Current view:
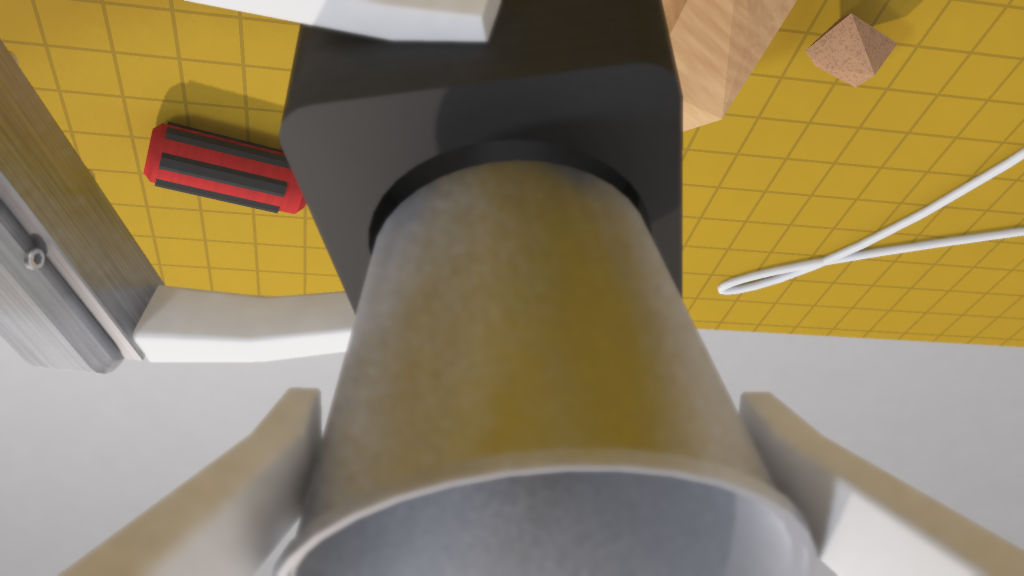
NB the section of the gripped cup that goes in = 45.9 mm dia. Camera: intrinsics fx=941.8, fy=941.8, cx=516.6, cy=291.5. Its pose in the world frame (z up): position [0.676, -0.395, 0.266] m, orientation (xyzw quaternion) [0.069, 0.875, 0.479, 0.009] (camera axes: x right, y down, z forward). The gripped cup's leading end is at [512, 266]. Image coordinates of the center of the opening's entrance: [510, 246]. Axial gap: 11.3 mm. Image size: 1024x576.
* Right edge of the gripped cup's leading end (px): [649, 257]
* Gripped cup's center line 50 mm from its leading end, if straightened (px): [522, 553]
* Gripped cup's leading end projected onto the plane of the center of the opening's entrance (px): [510, 217]
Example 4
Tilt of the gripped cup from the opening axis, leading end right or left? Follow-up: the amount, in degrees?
Left, 3°
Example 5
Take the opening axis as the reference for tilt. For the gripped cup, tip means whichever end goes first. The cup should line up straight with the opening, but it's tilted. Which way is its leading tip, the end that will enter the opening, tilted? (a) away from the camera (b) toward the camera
a
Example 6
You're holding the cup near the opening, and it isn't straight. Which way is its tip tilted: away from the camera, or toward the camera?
away
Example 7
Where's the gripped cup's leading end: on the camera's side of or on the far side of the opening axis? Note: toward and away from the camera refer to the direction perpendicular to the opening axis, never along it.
Camera's side
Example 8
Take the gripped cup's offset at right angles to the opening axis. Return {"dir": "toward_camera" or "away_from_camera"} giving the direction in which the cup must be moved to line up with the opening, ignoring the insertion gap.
{"dir": "away_from_camera"}
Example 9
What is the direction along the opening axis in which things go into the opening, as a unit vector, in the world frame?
[0.00, 0.11, -0.99]
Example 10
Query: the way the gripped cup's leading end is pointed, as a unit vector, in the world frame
[0.04, 0.14, -0.99]
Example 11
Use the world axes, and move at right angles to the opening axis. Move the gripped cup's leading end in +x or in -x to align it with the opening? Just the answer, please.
+x
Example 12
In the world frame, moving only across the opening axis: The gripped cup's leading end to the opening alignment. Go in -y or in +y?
+y
